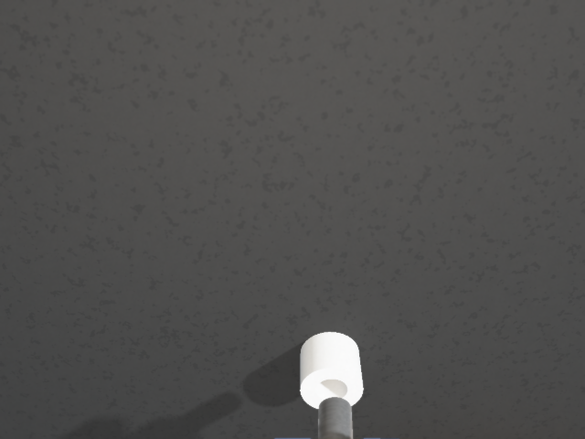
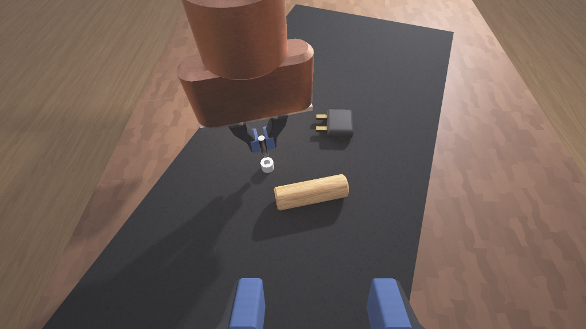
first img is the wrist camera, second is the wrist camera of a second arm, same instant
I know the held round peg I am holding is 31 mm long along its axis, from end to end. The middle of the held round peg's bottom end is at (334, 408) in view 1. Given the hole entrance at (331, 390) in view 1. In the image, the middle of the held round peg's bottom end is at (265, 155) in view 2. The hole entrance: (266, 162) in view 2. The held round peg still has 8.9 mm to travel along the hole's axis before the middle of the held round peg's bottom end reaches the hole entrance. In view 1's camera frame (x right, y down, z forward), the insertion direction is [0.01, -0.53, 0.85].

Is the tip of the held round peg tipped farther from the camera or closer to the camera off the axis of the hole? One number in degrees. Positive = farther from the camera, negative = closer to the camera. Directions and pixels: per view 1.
+2
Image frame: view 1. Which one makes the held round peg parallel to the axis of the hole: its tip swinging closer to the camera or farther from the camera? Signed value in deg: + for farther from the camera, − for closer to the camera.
-2
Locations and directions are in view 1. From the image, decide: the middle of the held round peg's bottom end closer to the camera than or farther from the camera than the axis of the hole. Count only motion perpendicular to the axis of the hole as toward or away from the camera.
closer
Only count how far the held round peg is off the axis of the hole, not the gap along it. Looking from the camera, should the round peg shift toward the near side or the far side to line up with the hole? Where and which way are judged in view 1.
Far side
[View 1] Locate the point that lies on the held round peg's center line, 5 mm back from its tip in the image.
(335, 426)
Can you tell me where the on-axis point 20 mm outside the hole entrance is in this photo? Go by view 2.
(265, 152)
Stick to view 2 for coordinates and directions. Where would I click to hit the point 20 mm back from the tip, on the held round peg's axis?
(262, 144)
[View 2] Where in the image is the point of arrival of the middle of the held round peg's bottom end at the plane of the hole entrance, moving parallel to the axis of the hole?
(266, 159)
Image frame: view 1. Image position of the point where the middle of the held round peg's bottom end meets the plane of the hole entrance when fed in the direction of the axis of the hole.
(333, 378)
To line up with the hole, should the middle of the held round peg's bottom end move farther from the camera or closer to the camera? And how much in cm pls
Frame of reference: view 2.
0.41 cm closer
